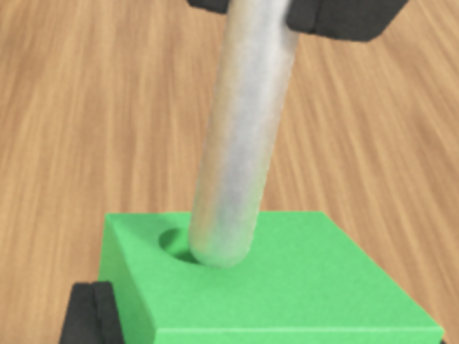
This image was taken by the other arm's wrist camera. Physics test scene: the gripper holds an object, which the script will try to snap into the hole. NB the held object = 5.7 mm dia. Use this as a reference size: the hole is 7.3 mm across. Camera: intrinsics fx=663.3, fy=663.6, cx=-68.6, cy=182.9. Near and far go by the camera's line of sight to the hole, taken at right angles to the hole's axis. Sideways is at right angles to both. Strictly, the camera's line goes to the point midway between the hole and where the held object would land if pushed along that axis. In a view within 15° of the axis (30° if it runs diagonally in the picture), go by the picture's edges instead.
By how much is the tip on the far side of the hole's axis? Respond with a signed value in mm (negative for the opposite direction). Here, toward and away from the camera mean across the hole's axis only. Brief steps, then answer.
Tip at (213, 263), hole at (194, 245)
Gap along the axis ≈ 0.6 mm
Pushed straight in, it lands at (212, 268)
Its miss has a component of 18.6 px towards the camera
Scale that way ≈ 5.09 px/mm
Offset = 18.6 / 5.09 = 3.7 mm
So: -3.7
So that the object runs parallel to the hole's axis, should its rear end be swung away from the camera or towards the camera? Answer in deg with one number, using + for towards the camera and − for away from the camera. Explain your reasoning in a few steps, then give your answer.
Tip at (213, 263)
20 mm back along its center line: (253, 66)
If it were straight, that would be at (253, 66)
The difference has a component of 0.0 px away from the camera
At about 3.33 px/mm, that's 0.0 / 3.33 = 0.0 mm
Its rear end leans asin(0.0 / 20) = 0° that way
So: 0
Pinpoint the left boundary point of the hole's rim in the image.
(158, 238)
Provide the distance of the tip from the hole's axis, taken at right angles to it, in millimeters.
4.2 mm
